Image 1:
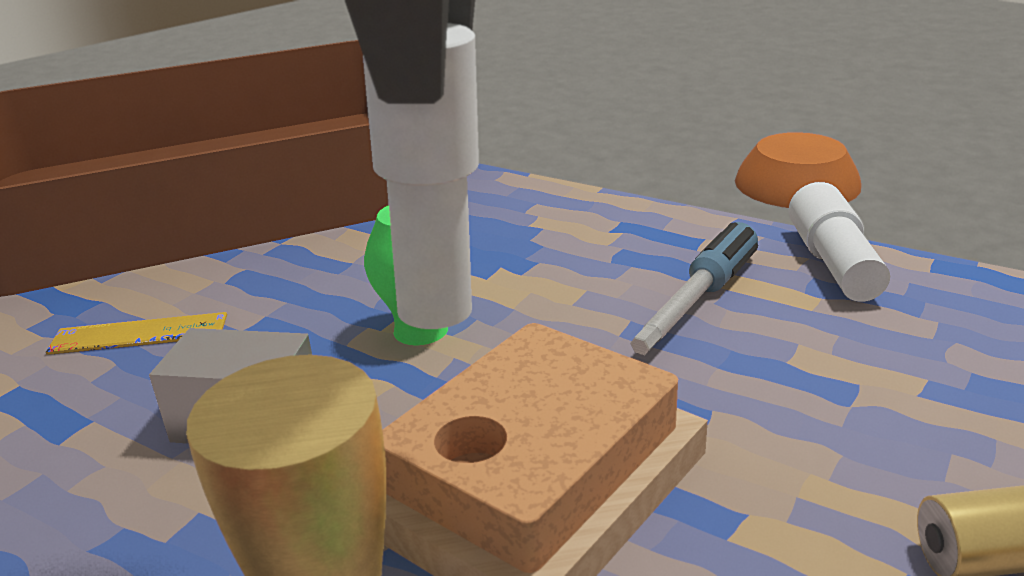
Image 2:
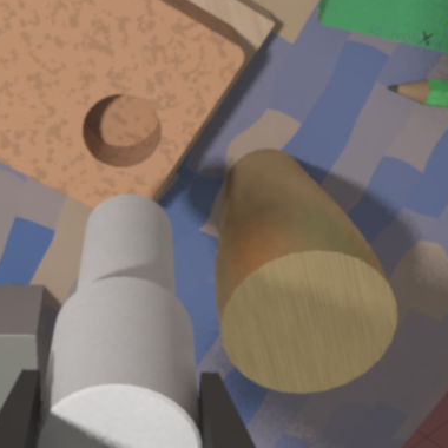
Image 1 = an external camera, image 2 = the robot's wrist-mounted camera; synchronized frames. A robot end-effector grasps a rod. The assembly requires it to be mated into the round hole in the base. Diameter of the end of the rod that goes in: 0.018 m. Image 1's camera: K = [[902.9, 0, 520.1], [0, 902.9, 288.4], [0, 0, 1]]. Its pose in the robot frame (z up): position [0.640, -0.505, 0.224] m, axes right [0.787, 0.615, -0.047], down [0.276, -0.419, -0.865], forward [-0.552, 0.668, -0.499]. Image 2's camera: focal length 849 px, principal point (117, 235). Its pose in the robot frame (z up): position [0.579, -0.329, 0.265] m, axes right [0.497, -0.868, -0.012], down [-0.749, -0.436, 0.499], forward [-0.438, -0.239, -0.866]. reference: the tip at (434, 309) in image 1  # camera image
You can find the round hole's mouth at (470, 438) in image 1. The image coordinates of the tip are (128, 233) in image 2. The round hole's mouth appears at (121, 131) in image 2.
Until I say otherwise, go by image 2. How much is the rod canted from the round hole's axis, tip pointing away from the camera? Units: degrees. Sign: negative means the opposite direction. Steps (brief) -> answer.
Tip at (128, 233)
50 mm back along its center line: (121, 381)
If it were straight, that would be at (128, 391)
The difference has a component of 9.5 px nearer to the camera
At about 4.96 px/mm, that's 9.5 / 4.96 = 1.9 mm
Its rear end leans asin(1.9 / 50) = 2° that way, so its tip points further from the camera
So: 2
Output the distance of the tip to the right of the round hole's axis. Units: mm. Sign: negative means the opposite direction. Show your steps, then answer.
Tip at (128, 233), round hole at (121, 131)
Gap along the axis ≈ 41.3 mm
Pushed straight in, it lands at (129, 151)
Its miss has a component of 7.4 px to the right
Scale that way ≈ 4.02 px/mm
Offset = 7.4 / 4.02 = 1.8 mm
So: 1.8
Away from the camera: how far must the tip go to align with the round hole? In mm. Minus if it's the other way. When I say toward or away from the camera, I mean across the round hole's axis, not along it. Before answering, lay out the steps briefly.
Image 2: tip at (128, 233), round hole at (121, 131)
Image 1: tip at (434, 309), round hole at (470, 438)
Let g be the gap along the axis, d the offset away from image 2's camera, and s the offset to the right in image 2
s ≈ 1.8 mm
In image 2 it looks 21.0 mm out along the axis: 0.39 g + 0.92 d - 0.01 s = 21.0
In image 1 it looks 31.8 mm out along the axis: 0.78 g + 0.16 d - 0.61 s = 31.8
Solving: g = 41.1 mm, d = 5.4 mm
So: -5.4
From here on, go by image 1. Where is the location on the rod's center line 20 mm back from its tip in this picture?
(430, 235)
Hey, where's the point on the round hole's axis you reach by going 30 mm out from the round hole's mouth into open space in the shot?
(461, 345)
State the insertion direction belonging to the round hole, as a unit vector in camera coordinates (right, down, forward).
[0.05, 0.87, 0.50]
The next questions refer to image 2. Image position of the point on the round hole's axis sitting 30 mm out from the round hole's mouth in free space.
(120, 186)
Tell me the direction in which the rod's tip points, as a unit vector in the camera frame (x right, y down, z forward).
[0.03, -0.47, 0.88]
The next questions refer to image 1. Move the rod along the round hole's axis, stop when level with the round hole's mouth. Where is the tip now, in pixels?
(449, 442)
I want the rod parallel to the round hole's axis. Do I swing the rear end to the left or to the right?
Left
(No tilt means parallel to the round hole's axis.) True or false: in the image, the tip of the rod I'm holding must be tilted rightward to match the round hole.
True
